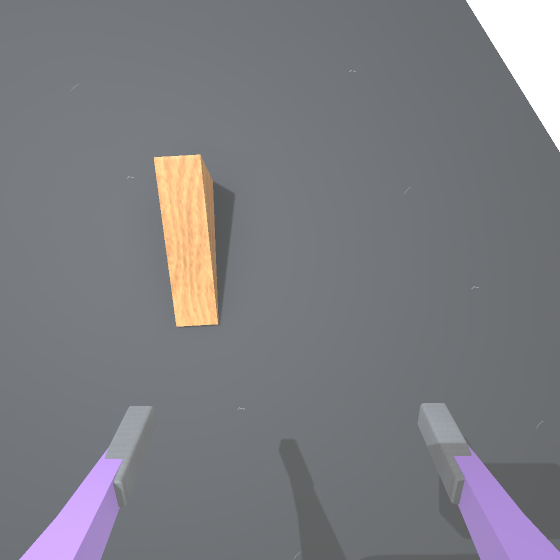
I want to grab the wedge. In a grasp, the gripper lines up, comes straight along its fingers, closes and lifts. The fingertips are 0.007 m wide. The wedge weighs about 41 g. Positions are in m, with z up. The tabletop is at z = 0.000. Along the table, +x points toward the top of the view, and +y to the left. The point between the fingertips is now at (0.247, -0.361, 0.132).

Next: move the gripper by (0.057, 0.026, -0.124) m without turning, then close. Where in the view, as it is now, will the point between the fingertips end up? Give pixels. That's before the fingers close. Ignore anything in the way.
(246, 288)

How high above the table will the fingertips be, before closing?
0.009 m

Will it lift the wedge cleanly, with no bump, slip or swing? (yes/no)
no
